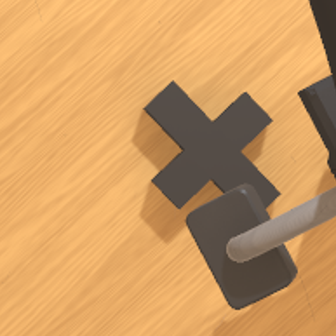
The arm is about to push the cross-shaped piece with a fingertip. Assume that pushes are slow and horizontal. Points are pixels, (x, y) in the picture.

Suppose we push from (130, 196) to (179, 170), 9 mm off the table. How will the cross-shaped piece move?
It slides along with almost no turn.
